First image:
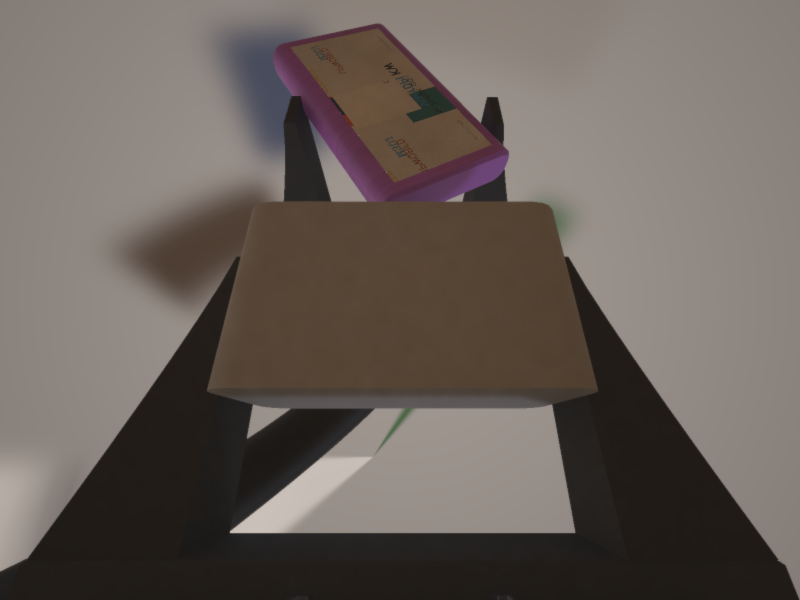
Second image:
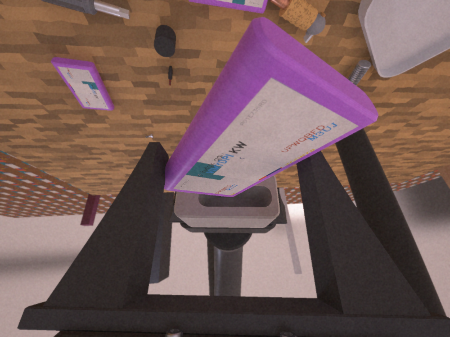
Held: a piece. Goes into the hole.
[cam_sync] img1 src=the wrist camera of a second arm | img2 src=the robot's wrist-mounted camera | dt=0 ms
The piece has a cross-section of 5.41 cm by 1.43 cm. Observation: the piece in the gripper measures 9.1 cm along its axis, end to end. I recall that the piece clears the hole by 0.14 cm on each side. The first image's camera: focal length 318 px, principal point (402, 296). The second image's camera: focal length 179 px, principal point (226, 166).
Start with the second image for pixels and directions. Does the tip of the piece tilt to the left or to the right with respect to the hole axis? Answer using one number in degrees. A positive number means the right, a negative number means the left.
-31
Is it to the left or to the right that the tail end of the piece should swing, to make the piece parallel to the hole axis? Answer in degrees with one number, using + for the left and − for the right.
+31
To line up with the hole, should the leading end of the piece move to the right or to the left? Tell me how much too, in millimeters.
right, 22.3 mm
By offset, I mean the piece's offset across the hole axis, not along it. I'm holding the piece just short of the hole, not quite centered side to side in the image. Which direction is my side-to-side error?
Leftward.
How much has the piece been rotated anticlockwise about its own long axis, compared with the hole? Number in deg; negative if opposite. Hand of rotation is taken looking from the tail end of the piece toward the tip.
+5
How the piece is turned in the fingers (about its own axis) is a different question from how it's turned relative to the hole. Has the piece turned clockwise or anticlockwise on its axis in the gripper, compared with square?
anticlockwise
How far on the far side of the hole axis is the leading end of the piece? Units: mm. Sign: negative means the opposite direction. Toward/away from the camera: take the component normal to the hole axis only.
+4.2
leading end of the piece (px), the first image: (449, 188)
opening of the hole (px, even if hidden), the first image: (382, 245)
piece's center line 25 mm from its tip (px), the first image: (411, 143)
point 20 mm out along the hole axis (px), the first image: (384, 196)
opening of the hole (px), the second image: (234, 196)
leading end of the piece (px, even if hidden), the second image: (201, 184)
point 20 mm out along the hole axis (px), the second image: (235, 186)
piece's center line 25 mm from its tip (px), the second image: (219, 169)
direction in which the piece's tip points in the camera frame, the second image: [-0.51, 0.41, 0.76]
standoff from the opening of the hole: 23.3 mm
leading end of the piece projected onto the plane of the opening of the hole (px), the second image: (205, 195)
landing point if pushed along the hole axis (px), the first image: (454, 245)
